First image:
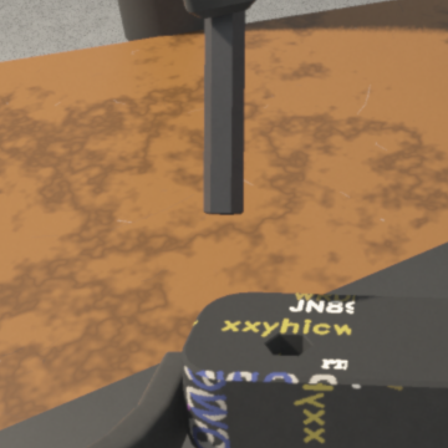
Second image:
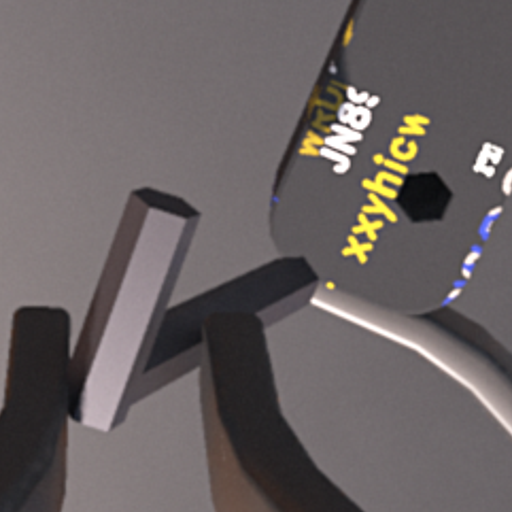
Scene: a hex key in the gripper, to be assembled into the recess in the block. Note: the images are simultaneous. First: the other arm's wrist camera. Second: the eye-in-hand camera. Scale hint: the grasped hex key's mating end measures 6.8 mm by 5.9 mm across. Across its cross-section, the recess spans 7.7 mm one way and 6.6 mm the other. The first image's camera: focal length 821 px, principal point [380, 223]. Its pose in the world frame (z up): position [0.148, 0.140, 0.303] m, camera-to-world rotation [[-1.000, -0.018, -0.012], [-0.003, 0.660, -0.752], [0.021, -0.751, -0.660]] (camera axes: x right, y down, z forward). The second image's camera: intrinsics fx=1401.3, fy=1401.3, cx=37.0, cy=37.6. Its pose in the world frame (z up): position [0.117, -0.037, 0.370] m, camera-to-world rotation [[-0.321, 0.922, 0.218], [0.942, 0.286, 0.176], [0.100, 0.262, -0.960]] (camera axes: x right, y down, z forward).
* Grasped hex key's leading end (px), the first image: [223, 214]
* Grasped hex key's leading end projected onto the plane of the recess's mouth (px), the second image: [297, 239]
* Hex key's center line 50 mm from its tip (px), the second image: [114, 373]
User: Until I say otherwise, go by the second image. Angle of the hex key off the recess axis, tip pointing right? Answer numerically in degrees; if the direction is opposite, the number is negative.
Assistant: +18.1
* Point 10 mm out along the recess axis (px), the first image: [287, 289]
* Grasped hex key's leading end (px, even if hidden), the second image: [295, 279]
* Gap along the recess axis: 17.2 mm
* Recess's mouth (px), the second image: [424, 196]
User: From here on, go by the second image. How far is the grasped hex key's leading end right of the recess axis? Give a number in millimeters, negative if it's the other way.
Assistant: -17.4
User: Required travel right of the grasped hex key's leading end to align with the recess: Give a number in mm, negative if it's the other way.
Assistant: +17.4
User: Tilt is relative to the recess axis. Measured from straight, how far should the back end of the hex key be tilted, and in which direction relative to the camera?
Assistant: 9.4°, away from the camera
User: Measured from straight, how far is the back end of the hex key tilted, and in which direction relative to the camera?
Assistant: 9.4°, toward the camera
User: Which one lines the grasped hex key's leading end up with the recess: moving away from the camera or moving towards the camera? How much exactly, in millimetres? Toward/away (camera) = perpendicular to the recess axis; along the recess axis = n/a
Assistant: Towards, 4.8 mm
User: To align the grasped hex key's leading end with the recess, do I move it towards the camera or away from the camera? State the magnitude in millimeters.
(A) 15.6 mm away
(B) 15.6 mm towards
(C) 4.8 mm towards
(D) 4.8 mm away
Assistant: C
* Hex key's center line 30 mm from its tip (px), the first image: [224, 36]
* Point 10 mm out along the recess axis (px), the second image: [429, 217]
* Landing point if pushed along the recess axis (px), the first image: [228, 302]
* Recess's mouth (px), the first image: [288, 344]
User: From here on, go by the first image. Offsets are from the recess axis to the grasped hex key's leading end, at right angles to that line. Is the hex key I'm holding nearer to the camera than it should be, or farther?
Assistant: It's farther than it should be.
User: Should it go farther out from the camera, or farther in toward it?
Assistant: Farther in toward the camera, 15.1 mm.
